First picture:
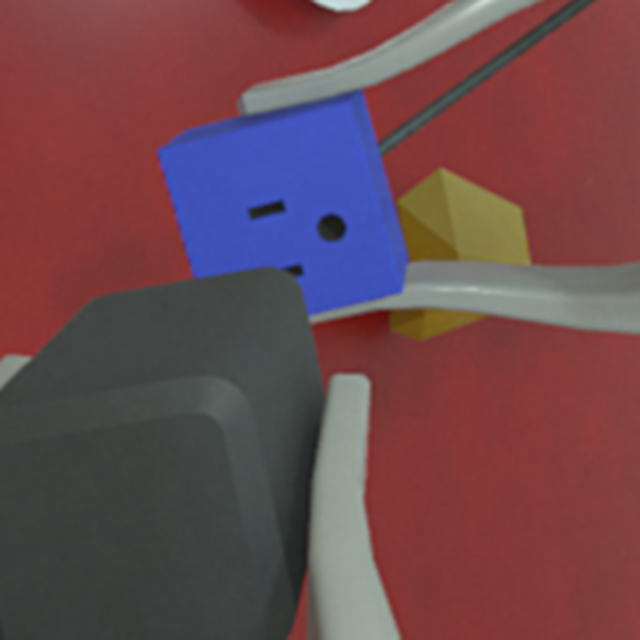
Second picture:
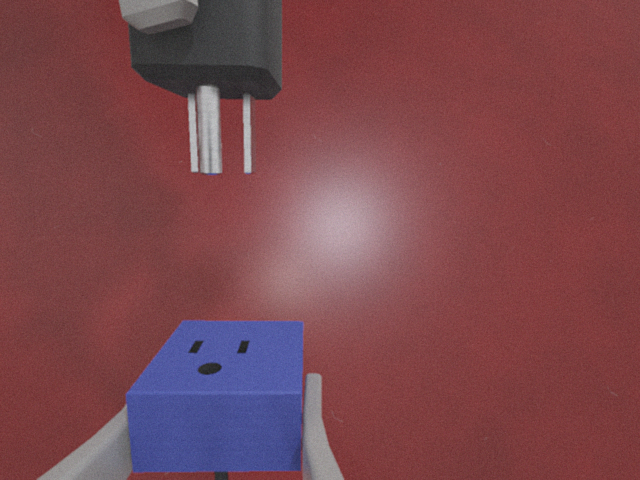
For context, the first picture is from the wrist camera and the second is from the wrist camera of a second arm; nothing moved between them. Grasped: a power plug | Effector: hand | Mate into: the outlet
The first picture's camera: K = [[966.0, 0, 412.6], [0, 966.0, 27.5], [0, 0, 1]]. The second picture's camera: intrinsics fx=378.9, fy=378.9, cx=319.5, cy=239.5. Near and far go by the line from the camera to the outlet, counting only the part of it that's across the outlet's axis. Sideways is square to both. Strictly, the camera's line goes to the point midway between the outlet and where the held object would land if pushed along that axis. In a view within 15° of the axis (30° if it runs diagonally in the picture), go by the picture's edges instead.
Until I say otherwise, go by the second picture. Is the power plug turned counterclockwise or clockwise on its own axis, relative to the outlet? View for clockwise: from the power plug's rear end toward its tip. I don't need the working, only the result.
Clockwise
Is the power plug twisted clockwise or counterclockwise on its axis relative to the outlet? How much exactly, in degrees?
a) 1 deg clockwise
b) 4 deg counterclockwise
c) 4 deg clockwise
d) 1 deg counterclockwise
c
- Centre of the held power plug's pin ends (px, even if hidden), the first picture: (244, 320)
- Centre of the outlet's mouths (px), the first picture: (301, 235)
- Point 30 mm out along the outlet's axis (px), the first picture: (270, 294)
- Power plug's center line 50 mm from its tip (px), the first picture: (119, 542)
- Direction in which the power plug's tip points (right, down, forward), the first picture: [0.05, -0.09, 0.99]
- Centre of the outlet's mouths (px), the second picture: (215, 356)
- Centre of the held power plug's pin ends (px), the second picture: (218, 173)
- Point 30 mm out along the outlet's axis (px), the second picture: (211, 242)
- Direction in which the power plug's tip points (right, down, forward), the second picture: [-0.02, 0.98, 0.20]
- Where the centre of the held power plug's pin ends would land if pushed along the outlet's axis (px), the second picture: (224, 356)
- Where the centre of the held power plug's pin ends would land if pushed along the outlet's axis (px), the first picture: (298, 223)
